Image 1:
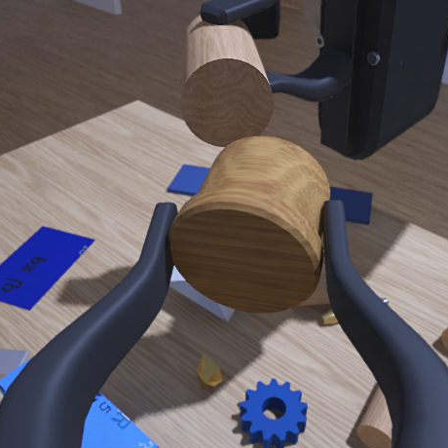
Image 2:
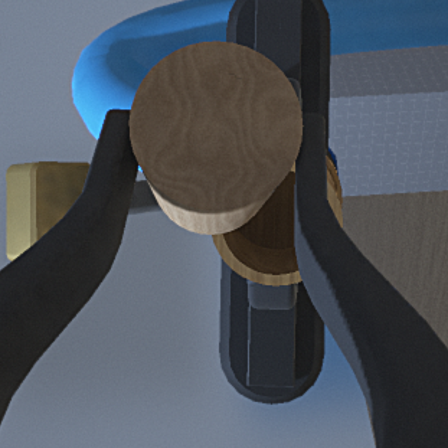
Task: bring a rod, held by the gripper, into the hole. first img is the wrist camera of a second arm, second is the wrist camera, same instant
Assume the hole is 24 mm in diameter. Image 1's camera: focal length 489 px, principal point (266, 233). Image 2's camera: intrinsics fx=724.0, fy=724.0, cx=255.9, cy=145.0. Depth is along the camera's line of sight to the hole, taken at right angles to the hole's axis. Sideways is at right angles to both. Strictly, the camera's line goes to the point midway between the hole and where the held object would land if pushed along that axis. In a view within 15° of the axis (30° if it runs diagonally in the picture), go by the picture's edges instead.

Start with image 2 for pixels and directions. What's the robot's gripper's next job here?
Swing the rod's rear end 7 degrees to the left and 21 degrees toward the bottom of the picture, pivoting on its tip. Move the rod 12.6 mm to the right and 13.5 mm toward the bottom of the picture. Then push it straight in.
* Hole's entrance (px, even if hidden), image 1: (269, 188)
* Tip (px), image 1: (227, 105)
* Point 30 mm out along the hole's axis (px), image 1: (293, 122)
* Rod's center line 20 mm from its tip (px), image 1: (223, 77)
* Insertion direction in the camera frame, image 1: [-0.23, 0.68, -0.70]
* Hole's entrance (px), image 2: (276, 222)
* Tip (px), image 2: (211, 175)
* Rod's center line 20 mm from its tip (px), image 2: (212, 158)
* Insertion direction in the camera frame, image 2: [0.04, -0.17, 0.98]
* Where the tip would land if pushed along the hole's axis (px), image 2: (217, 161)
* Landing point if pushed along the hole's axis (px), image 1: (209, 137)
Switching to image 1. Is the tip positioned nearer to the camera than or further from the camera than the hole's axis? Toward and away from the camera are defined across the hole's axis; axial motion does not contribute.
Nearer
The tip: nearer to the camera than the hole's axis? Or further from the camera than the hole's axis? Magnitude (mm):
6.0 mm nearer
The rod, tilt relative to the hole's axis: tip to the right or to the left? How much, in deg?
16 degrees right
